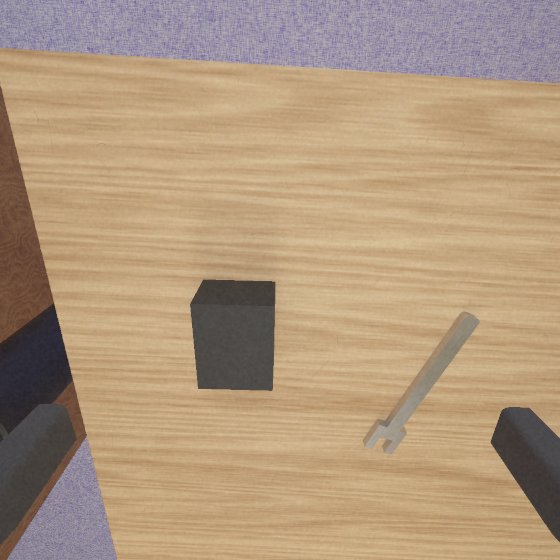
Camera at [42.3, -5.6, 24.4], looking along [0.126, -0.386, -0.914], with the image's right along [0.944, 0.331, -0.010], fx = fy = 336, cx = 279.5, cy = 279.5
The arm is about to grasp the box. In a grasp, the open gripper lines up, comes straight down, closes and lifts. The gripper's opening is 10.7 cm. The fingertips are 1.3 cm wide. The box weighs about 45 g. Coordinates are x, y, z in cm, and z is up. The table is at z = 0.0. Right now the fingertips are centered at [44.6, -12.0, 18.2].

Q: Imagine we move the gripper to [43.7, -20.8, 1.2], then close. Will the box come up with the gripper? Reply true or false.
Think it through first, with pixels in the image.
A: Open fingertips: [170, 329] and [302, 329]
Their height above the table: 1.2 cm
Way in: clear.
The fingers overlap it by 3.0 cm from their tips.
Width at the pads: 5.7 cm
Once gripped, the pads press on it head-on.
Weight: about 45 g
Center of mass: [237, 334], 0.2 cm horizontally from the middle of where it's gripped
The pads can hold that.
Answer: true

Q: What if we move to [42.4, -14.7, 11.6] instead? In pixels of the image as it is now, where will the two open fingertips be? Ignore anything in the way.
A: [100, 337] and [335, 338]

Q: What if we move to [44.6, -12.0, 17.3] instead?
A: [89, 399] and [477, 401]

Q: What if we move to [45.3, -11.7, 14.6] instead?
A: [151, 340] and [458, 341]
